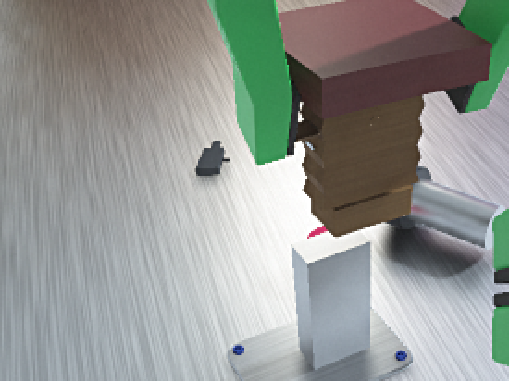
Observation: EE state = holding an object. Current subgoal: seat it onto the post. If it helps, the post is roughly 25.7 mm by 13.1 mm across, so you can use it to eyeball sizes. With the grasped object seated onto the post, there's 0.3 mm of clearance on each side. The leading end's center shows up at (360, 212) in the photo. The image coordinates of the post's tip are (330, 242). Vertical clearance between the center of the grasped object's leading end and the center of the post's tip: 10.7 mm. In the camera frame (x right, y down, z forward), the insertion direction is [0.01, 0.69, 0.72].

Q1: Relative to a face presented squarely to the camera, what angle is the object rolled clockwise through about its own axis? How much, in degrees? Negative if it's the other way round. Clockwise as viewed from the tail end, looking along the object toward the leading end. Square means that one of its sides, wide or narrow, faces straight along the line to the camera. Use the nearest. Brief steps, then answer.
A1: Across its leading end, its midline runs from (321, 225) to (398, 200)
Square to the camera, that would run from (316, 211) to (405, 213)
So it's rolled about 31° counterclockwise
So: -31

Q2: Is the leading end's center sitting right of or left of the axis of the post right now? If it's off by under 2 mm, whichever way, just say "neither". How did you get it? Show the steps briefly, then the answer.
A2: Leading end at (360, 212), post at (330, 242)
Gap along the axis ≈ 10.7 mm
Pushed straight on, it lands at (361, 236)
Its miss has a component of 30.3 px right
Scale that way ≈ 2.76 px/mm
Offset = 30.3 / 2.76 = 11.0 mm
So: right

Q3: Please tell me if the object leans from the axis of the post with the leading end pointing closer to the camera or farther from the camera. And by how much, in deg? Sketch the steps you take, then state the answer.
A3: If it were straight, the object would be seen about 55° from end-on
It's seen about 55° from end-on
Its tail end leans 55 - 55 = 0°
So: 0 deg

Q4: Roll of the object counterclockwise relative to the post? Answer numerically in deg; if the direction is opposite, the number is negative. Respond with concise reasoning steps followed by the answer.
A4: Across its leading end, its midline runs from (321, 225) to (398, 200)
Matched to the post, that would run from (321, 224) to (398, 201)
So it's rolled about 1° counterclockwise
So: +1

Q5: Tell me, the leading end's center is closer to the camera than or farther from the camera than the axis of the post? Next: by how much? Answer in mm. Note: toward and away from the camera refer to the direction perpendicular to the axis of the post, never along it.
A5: 3.3 mm farther

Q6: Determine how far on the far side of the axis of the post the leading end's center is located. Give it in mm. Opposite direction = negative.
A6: +3.3

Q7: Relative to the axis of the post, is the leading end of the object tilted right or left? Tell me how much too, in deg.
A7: 1 deg left

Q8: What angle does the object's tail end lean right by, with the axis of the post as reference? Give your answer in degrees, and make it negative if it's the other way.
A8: +1
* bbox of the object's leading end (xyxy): [309, 188, 412, 239]
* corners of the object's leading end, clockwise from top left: (309, 211), (384, 188), (412, 213), (335, 239)
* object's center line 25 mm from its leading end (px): (362, 152)
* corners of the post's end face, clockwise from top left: (291, 244), (353, 223), (370, 241), (307, 263)
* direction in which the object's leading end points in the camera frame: [-0.01, 0.70, 0.72]
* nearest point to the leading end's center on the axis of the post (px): (330, 218)
